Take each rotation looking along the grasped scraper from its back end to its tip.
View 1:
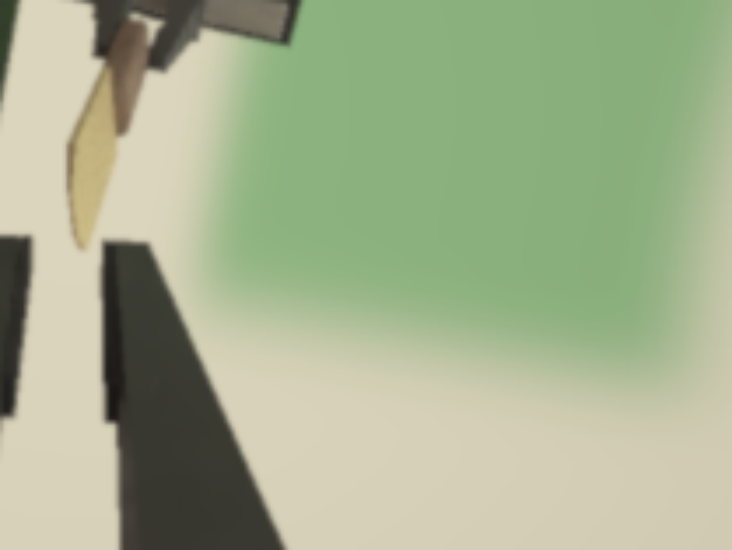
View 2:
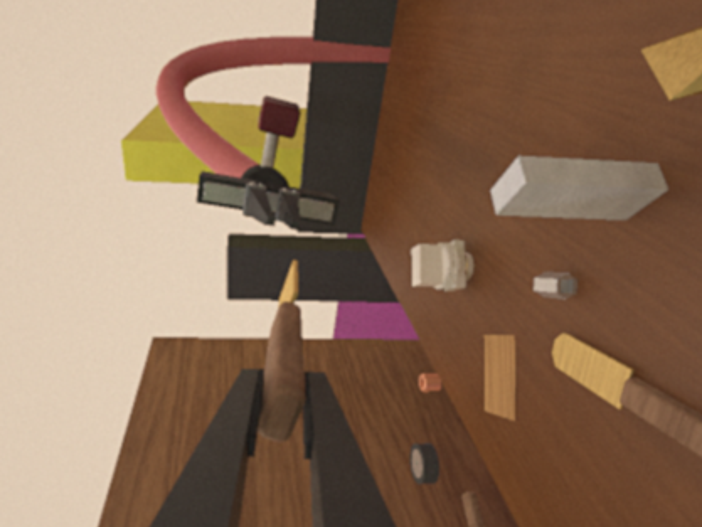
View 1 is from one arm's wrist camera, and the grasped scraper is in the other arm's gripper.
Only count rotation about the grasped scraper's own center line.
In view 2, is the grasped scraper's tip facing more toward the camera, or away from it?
away
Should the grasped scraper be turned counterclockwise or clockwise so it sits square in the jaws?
counterclockwise
